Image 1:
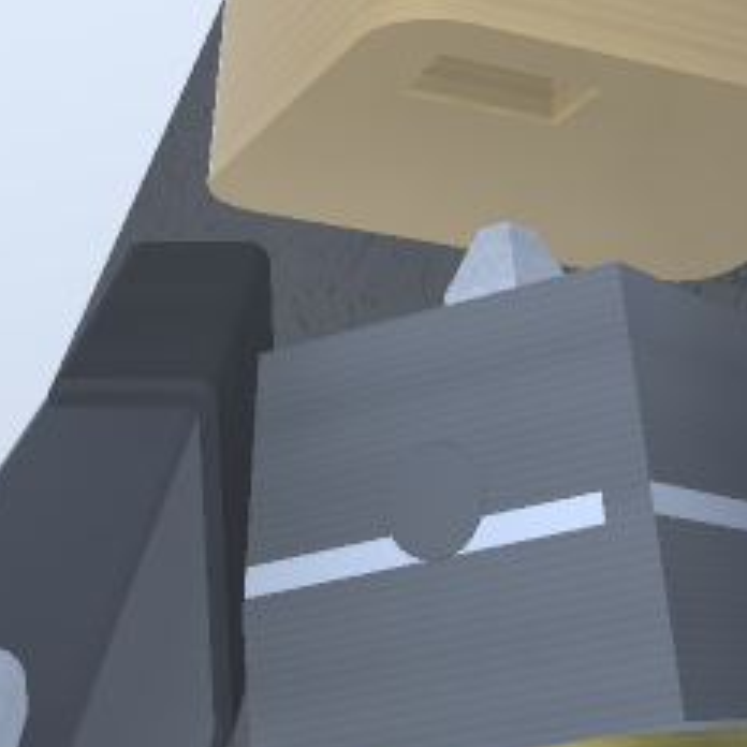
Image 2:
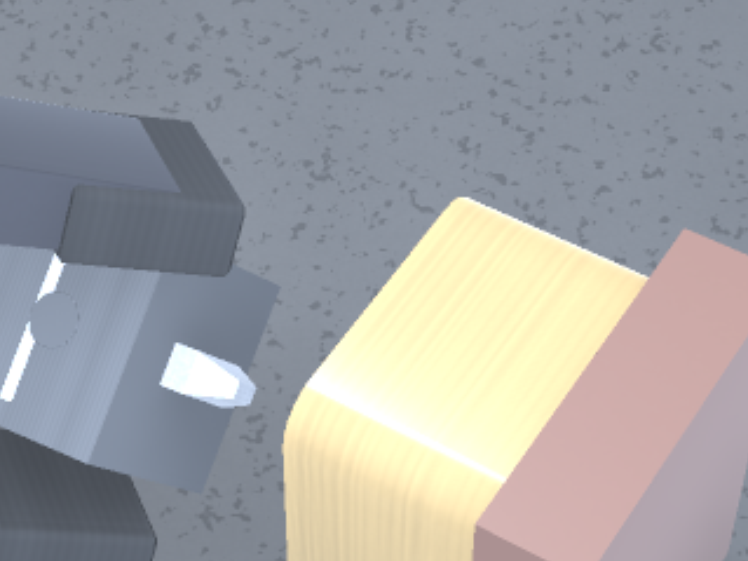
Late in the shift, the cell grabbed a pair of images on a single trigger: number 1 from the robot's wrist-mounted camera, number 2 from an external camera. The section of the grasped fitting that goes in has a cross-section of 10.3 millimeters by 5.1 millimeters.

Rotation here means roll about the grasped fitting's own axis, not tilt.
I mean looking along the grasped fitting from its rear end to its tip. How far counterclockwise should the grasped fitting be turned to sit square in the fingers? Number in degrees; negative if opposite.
-26.0
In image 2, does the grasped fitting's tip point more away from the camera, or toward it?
Toward
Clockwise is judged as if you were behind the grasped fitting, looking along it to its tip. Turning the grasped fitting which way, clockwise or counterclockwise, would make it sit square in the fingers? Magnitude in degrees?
Clockwise, 26.0 deg
